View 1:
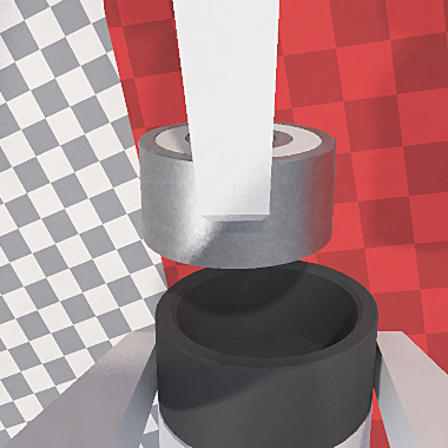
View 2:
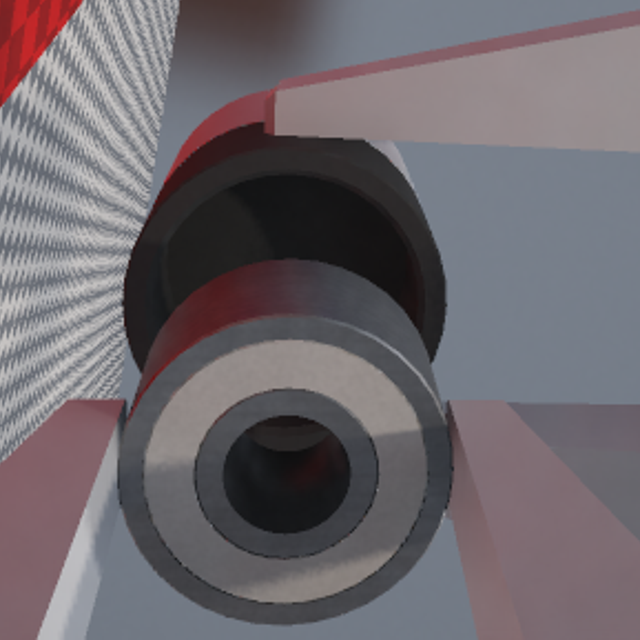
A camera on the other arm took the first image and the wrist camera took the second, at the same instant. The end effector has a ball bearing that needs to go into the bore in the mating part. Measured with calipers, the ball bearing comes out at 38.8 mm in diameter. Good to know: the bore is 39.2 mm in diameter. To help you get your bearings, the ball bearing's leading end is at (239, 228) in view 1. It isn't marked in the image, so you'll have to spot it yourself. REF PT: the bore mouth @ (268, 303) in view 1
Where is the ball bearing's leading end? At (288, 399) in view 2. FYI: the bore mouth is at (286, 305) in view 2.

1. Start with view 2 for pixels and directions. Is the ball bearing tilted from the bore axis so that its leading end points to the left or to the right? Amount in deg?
0°

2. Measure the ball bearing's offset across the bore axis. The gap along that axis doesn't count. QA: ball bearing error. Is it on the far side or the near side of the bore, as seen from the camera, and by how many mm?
Far side, 6.3 mm
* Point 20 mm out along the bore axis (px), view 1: (269, 216)
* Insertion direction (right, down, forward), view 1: [-0.03, 0.97, 0.25]
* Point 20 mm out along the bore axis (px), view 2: (284, 362)
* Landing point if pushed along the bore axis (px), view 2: (289, 346)
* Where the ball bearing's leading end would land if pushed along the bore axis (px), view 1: (239, 304)
